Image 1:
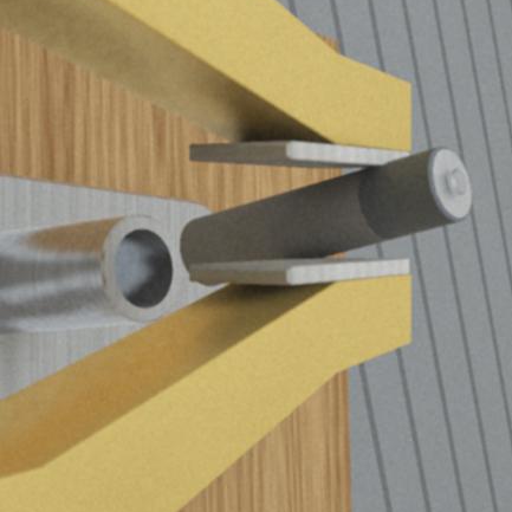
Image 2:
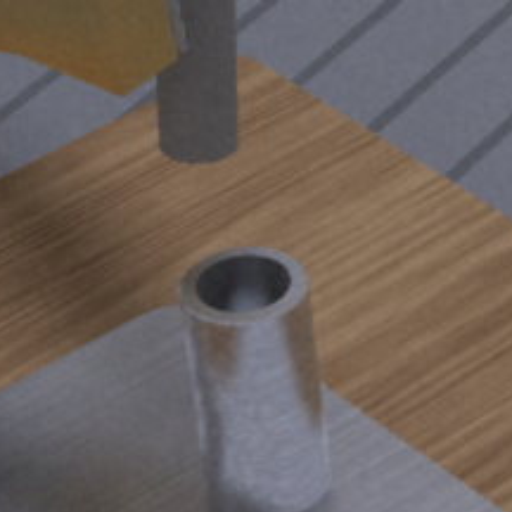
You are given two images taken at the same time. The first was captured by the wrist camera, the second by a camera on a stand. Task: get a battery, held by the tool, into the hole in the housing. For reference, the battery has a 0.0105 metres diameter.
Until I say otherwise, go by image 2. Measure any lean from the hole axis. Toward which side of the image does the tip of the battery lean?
Left

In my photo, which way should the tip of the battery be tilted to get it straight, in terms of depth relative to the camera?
Away from the camera

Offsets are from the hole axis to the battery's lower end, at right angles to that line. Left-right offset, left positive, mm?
3.4 mm

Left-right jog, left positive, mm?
-3.4 mm

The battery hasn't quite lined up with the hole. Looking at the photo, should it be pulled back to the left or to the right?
It should be pulled back to the right.

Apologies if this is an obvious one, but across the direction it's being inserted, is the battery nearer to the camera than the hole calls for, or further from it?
further
